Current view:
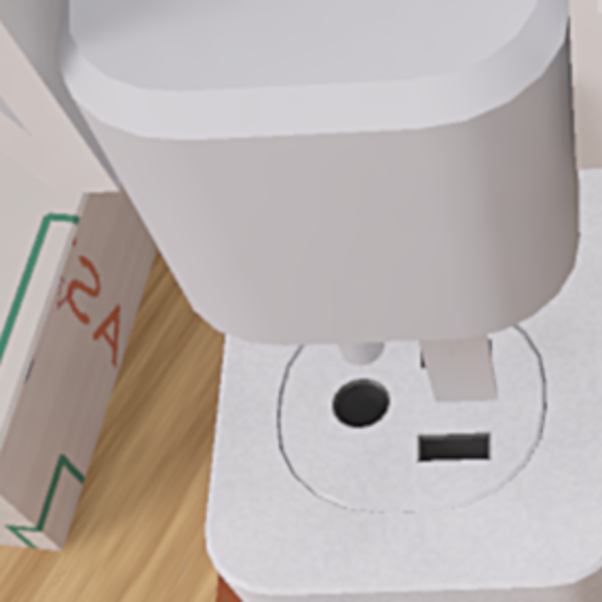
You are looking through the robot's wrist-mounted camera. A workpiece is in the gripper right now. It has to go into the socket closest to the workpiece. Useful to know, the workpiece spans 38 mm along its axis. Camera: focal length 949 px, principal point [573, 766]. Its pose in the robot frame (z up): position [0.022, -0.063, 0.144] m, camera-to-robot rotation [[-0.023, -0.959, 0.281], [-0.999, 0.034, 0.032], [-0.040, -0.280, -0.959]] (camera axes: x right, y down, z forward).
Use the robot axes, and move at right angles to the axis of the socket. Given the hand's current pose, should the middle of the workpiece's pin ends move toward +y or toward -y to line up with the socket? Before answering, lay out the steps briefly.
Move to the right ≈ -2.5 mm, along [0.26, -0.96, 0.00]
Move away from the viewer ≈ 2.6 mm, along [0.96, 0.26, 0.00]
y: -2.5 × -0.96 + 2.6 × 0.26 = 3.1 mm
So: +y
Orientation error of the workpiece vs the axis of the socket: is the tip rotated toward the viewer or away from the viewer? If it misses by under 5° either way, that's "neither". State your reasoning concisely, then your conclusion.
If it were straight, the workpiece would be seen about 41° from end-on
It's seen about 42° from end-on
Its back end leans 42 - 41 = 1° away from the viewer, so its tip points toward the viewer
So: neither
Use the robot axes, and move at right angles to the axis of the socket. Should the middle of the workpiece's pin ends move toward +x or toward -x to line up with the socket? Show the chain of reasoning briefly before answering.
Move to the right ≈ -2.5 mm, along [0.26, -0.96, 0.00]
Move away from the viewer ≈ 2.6 mm, along [0.96, 0.26, 0.00]
x: -2.5 × 0.26 + 2.6 × 0.96 = 1.8 mm
So: +x
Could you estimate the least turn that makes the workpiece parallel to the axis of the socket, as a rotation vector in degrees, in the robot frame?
[0, 0, 0]
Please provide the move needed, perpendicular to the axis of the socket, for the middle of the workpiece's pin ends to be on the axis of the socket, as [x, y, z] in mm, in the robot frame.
[1.9, 3.1, 0.0]
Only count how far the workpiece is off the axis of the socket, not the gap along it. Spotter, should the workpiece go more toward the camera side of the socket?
No
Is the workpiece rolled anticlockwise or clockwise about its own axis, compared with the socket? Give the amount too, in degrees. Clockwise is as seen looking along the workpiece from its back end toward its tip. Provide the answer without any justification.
0°
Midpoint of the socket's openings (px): [411, 401]
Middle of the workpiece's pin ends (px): [419, 347]
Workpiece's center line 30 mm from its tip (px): [339, 61]
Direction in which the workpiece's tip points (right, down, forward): [0.04, 0.28, 0.96]
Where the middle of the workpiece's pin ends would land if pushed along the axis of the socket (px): [437, 414]
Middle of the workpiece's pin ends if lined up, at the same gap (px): [390, 334]
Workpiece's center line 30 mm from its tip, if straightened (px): [339, 62]
